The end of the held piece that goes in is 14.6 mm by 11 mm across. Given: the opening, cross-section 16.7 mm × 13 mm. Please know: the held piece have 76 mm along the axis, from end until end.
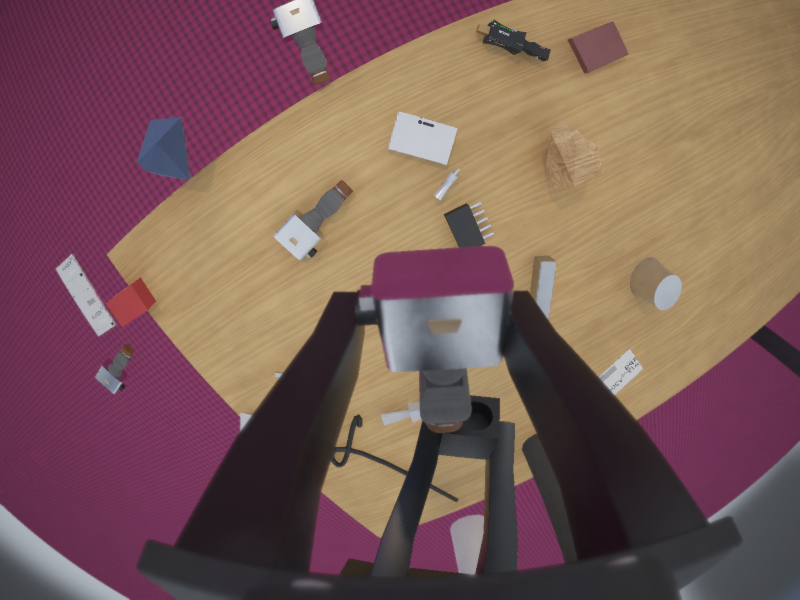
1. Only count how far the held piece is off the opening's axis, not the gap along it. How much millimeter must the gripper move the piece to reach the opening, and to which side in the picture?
10 mm to the right
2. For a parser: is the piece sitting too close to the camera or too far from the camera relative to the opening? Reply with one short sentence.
It is too close to the camera.
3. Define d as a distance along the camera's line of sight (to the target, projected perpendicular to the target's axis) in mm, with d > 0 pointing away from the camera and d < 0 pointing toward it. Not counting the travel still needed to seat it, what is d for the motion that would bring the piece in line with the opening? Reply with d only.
6
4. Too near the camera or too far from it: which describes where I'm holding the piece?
Too near the camera.
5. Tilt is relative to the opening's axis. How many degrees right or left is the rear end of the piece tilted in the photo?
5.6° left.
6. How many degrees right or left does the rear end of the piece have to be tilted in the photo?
5.6° right.
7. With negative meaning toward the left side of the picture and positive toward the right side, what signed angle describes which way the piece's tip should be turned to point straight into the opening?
-5.6°
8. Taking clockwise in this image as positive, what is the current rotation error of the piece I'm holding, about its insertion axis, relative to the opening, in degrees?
-8.8°
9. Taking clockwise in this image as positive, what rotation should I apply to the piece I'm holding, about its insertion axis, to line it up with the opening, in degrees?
+8.8°
